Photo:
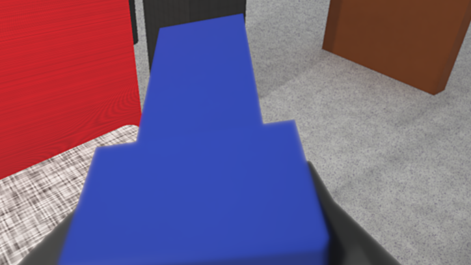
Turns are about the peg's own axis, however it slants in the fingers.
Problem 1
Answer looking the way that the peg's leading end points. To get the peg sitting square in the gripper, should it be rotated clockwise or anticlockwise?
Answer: Clockwise

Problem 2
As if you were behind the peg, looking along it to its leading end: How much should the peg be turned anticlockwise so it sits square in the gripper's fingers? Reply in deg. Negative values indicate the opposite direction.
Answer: -10.4
